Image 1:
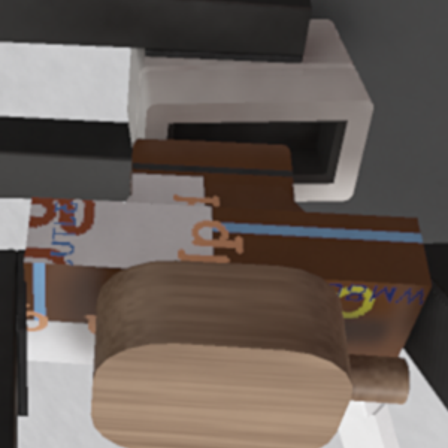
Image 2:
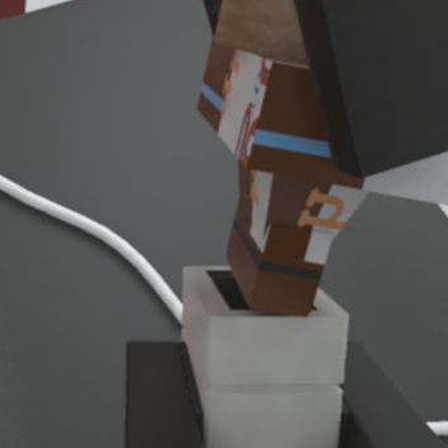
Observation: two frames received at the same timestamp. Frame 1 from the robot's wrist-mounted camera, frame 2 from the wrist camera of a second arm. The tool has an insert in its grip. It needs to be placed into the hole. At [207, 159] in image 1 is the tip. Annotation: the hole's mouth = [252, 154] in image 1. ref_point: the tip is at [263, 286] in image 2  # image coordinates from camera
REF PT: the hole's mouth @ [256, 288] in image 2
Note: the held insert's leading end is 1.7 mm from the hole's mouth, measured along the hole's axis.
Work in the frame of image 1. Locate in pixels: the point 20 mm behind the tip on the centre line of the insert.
[211, 273]

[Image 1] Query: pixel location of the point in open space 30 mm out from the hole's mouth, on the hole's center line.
[298, 303]

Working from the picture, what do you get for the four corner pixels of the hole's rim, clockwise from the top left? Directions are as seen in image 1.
[174, 128], [339, 126], [328, 178], [169, 180]

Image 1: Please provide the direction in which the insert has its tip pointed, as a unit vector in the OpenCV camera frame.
[0.10, -0.76, 0.64]

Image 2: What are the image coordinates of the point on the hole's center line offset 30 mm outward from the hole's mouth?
[268, 57]

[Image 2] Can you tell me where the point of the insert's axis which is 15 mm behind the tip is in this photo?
[293, 171]

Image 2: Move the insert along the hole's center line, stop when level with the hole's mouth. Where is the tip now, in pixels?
[262, 299]

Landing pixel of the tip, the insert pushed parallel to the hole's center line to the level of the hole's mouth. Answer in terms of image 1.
[206, 152]

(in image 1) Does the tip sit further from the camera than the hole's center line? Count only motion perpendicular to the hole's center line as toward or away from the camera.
no

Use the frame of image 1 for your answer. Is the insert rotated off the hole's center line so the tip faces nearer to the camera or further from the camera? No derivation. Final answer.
nearer

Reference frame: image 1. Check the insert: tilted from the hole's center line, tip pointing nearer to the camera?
yes
